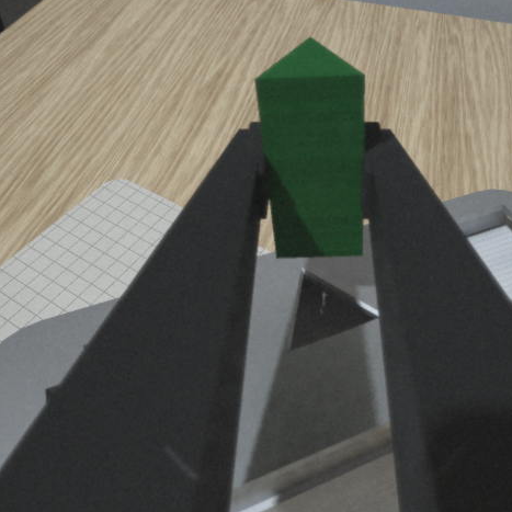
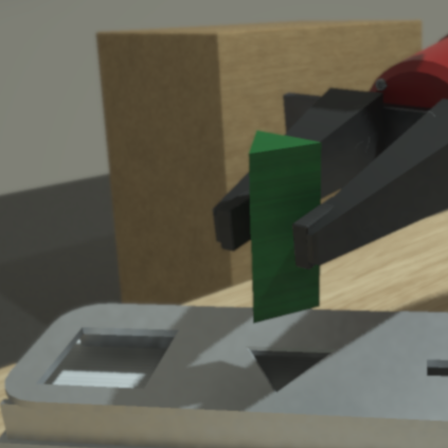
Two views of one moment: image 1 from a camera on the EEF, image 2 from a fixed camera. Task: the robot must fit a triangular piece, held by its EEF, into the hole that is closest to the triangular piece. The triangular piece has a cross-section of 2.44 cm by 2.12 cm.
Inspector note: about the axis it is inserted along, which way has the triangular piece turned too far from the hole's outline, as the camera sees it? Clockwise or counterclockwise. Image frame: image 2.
clockwise

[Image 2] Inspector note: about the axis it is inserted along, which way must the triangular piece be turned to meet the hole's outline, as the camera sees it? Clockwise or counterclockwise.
counterclockwise

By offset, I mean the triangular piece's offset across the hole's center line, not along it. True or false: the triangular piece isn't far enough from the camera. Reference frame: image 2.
True

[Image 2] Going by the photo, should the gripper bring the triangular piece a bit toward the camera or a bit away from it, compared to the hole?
A bit away from the camera, 5.2 mm.

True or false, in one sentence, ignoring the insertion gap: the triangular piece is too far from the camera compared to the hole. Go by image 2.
False, it is not too far from the camera.

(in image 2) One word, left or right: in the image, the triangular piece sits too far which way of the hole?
left

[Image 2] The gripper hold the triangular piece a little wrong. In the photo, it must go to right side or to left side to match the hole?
Right side

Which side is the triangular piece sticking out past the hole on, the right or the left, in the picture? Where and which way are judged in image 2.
left

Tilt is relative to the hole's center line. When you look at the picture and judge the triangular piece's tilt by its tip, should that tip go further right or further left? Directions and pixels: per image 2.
The tip should go further right.

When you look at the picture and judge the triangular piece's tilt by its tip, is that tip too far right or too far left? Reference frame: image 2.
The tip is too far left.

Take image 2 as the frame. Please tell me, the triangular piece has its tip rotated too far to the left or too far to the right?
Too far to the left.
